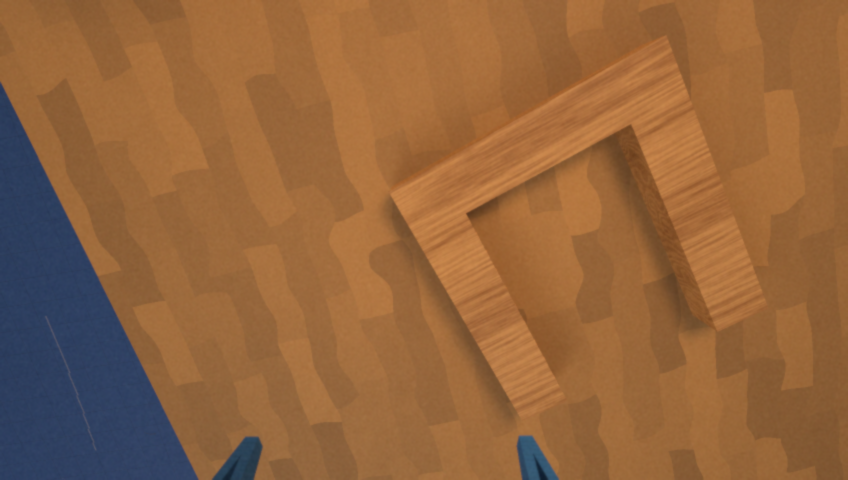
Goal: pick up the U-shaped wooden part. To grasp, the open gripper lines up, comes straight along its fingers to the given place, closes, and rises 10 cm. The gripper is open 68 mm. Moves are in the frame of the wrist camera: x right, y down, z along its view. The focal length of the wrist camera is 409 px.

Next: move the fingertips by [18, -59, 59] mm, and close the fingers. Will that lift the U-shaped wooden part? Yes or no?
No

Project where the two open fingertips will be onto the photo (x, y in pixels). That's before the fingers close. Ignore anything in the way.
[362, 225] and [529, 224]

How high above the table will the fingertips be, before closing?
24 mm
